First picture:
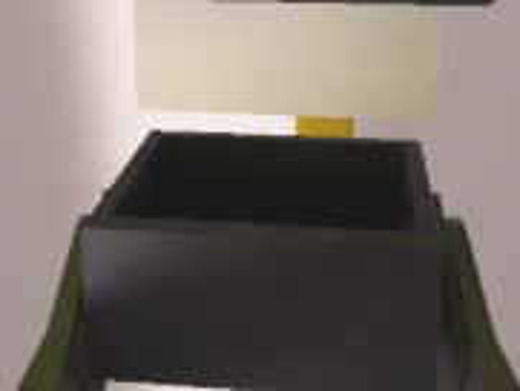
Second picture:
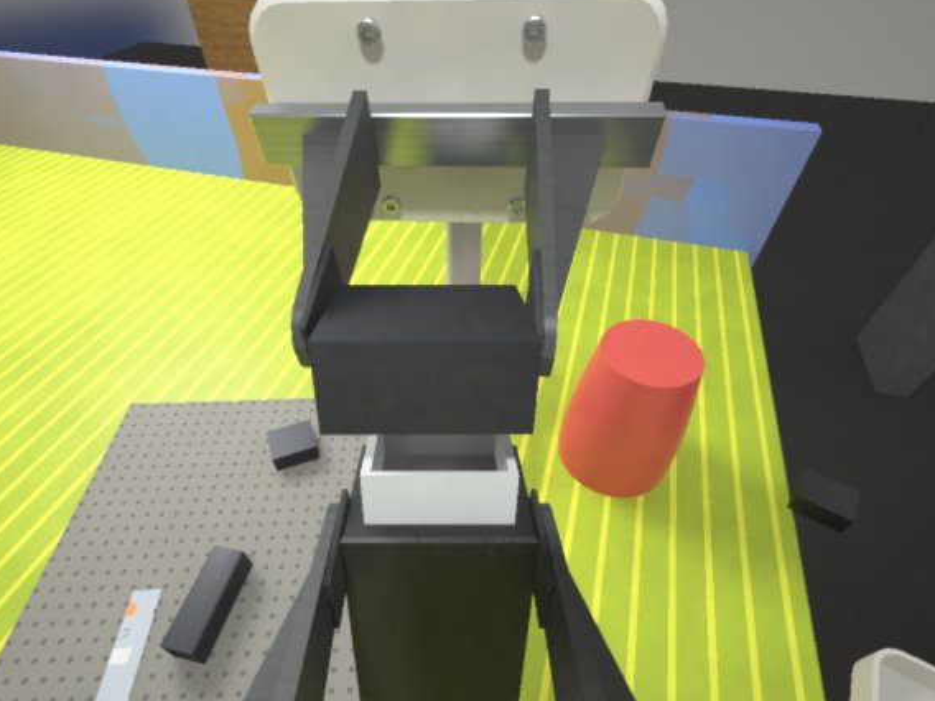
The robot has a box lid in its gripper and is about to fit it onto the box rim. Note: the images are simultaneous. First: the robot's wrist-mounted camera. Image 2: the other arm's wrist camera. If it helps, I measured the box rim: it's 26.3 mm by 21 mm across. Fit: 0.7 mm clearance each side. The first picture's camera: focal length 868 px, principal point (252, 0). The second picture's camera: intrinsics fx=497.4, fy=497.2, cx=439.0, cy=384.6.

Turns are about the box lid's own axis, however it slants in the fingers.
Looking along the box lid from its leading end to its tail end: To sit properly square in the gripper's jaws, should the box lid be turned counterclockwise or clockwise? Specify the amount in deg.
counterclockwise, 6°

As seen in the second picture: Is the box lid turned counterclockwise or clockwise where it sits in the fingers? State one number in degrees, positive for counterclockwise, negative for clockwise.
6

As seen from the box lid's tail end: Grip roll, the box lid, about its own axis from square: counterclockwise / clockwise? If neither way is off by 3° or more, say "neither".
counterclockwise

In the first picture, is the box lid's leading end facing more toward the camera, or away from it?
toward
